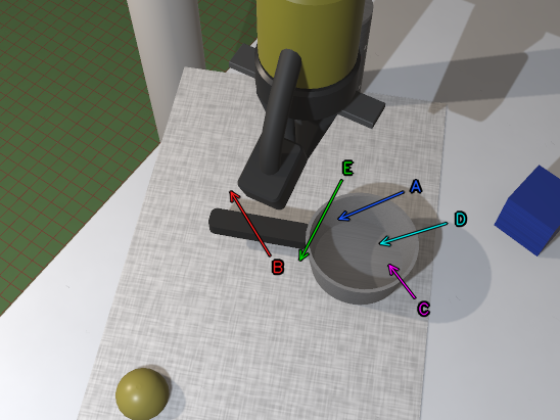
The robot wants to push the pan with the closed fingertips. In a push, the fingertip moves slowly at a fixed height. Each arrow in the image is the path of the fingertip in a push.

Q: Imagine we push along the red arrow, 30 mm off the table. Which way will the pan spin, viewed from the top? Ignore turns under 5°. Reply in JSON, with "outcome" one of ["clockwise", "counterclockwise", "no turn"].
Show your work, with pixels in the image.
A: The push goes from [269, 255] to [231, 192].
In the image, it goes mostly up.
The center of mass is at [351, 252]. Projected to the push's height, it's at [352, 246].
The push's line passes left of the center of mass.
Pushing up, left of the center of mass, turns it clockwise.
Answer: {"outcome": "clockwise"}
